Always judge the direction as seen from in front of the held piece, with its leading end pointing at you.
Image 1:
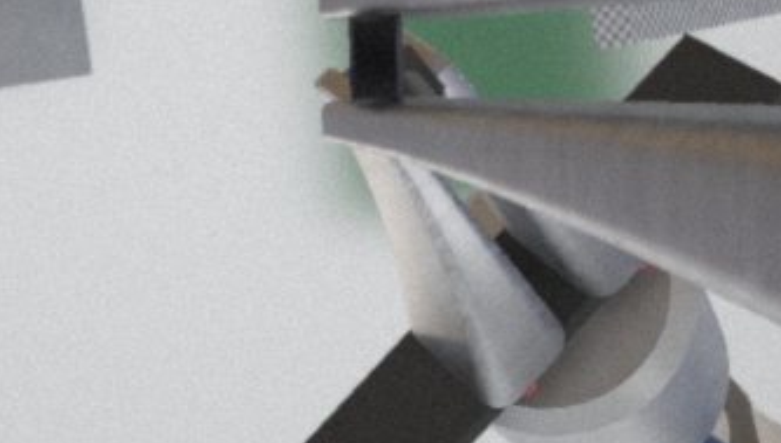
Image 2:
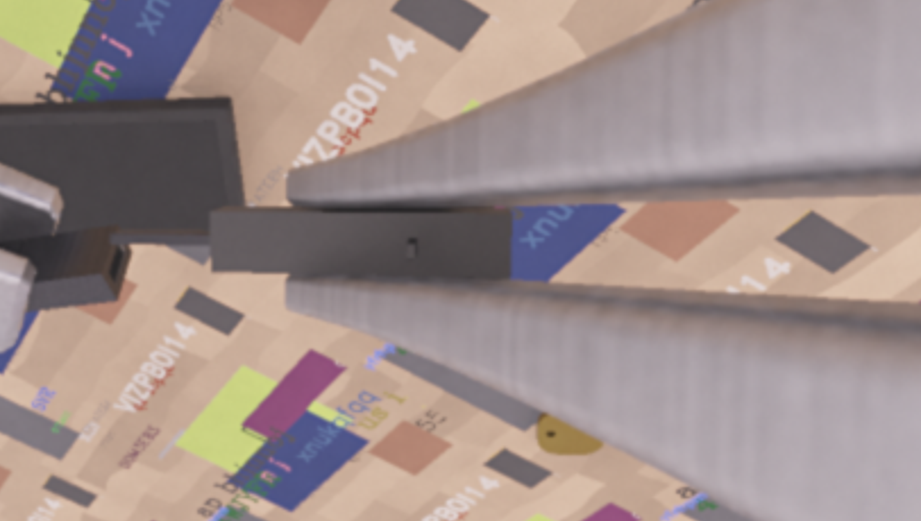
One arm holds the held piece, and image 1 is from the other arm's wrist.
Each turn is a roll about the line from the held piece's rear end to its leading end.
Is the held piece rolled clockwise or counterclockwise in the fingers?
Clockwise
